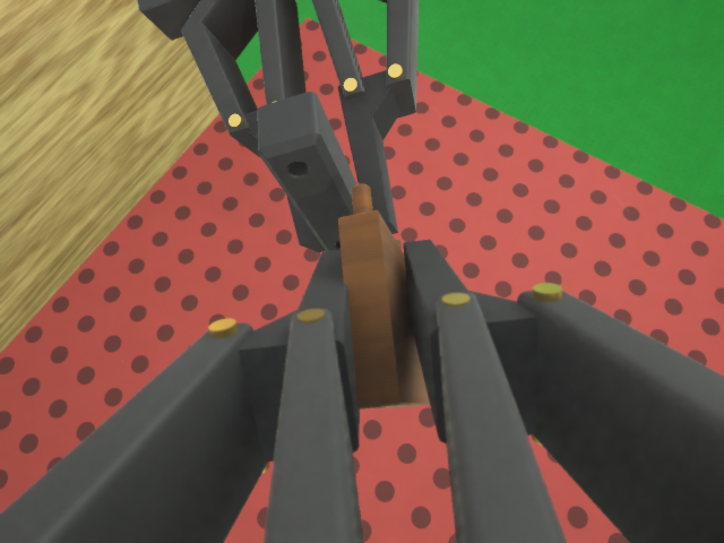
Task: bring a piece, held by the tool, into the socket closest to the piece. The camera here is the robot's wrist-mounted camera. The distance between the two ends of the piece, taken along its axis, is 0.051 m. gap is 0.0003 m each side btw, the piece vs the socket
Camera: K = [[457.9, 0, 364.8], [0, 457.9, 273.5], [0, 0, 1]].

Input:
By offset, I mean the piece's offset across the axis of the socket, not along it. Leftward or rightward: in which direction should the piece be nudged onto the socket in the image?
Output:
Leftward
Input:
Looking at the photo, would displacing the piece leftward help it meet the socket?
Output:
Yes
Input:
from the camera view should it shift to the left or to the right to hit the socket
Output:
to the left
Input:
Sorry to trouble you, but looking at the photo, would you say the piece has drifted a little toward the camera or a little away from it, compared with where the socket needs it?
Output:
toward
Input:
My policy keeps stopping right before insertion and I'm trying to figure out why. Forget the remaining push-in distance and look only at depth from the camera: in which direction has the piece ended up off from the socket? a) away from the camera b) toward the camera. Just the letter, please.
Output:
b
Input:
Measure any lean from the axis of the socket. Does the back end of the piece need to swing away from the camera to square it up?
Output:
No
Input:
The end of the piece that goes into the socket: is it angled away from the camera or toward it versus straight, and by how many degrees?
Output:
Toward the camera, 10.7°
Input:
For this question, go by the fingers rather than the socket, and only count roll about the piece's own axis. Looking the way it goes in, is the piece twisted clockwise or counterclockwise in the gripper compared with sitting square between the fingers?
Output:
It's twisted counterclockwise in the gripper.
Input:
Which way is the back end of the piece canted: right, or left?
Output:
It's canted left.
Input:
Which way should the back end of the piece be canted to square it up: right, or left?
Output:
It should be canted right.
